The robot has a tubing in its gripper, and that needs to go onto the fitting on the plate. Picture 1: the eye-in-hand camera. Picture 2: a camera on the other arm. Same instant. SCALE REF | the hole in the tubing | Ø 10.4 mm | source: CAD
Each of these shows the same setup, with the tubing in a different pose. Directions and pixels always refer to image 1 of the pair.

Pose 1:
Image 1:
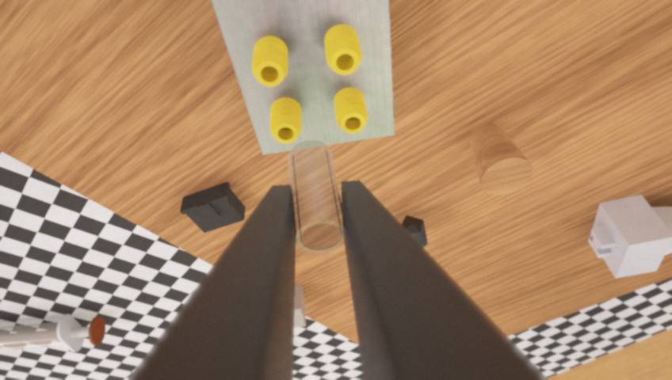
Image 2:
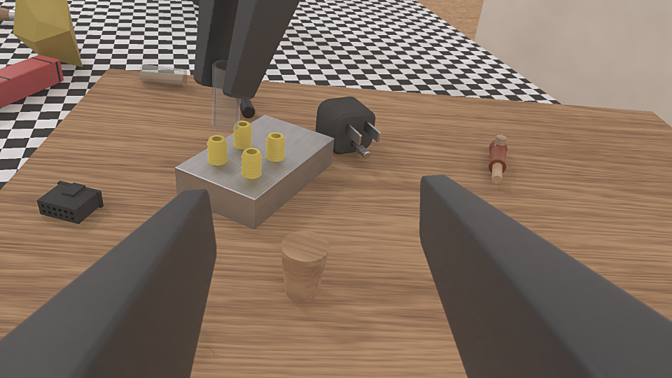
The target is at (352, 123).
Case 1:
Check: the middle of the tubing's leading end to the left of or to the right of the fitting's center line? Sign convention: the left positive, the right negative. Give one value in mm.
14

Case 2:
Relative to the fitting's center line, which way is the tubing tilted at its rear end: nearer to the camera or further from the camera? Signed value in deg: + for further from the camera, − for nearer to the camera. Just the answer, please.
0

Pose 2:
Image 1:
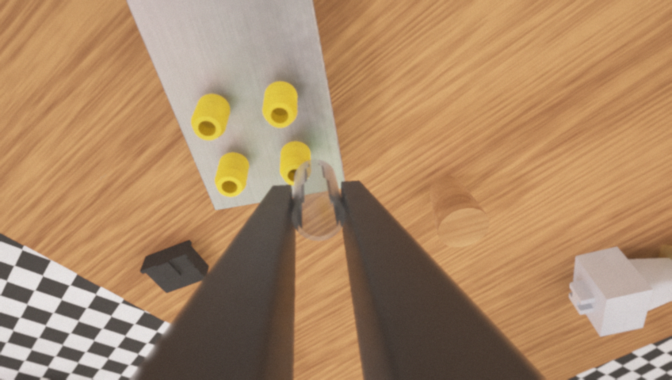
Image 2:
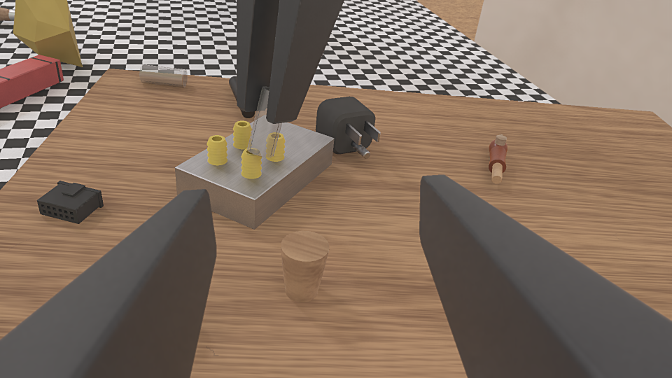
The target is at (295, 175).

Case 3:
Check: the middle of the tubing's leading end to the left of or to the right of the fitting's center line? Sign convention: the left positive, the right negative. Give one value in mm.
-6

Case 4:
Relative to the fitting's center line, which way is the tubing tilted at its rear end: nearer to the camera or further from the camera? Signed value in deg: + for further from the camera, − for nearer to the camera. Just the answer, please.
-18

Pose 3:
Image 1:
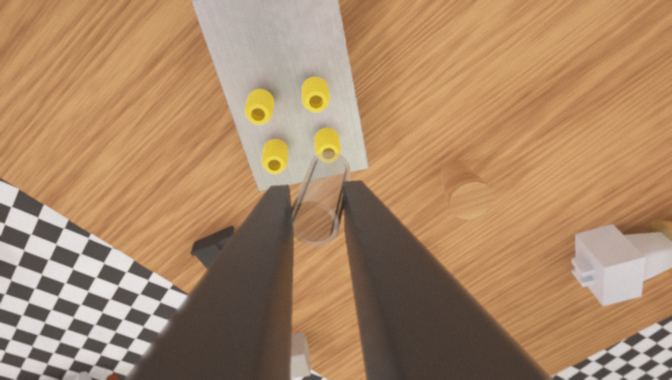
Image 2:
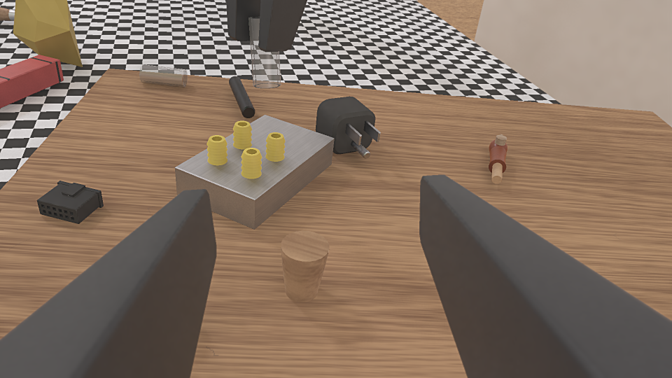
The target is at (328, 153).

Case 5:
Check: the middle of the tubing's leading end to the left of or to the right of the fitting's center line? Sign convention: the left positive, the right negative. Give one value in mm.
0

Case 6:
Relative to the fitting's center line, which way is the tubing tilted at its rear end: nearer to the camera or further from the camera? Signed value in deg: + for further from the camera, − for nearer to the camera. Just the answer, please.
-5

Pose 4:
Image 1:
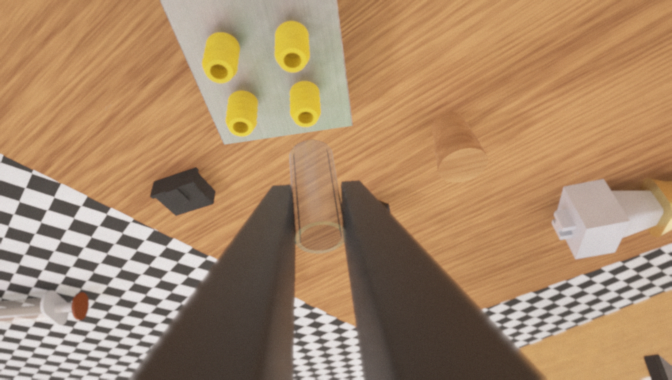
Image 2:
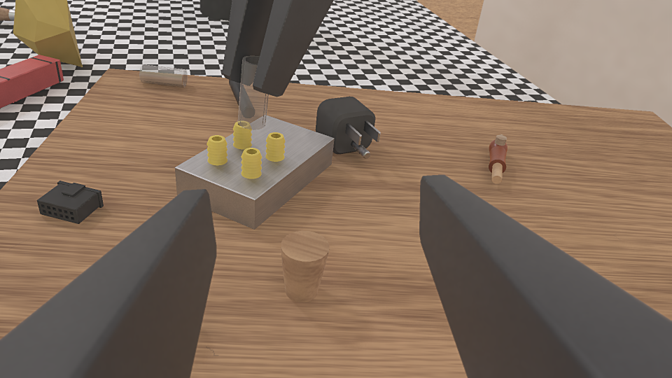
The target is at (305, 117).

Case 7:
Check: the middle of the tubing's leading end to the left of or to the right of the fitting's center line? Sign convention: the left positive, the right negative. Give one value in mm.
-1

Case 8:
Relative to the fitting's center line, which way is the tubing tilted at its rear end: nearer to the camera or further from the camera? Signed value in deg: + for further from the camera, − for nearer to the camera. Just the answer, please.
-3

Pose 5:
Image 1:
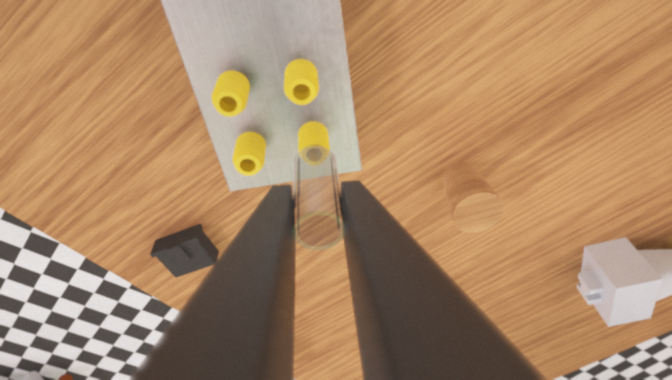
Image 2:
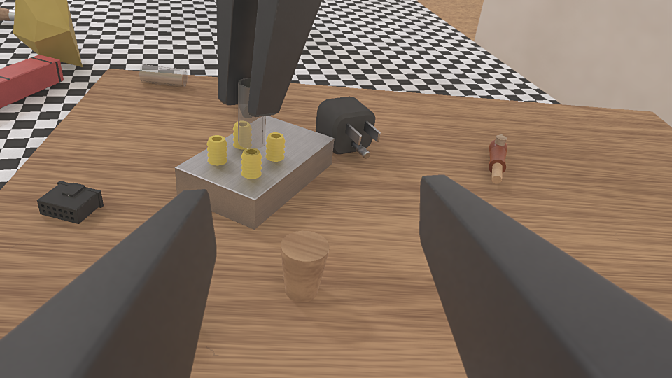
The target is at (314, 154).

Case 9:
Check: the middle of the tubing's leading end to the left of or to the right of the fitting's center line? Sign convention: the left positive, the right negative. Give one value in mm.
0

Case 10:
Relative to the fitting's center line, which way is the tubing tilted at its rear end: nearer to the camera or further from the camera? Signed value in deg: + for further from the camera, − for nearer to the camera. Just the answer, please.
0
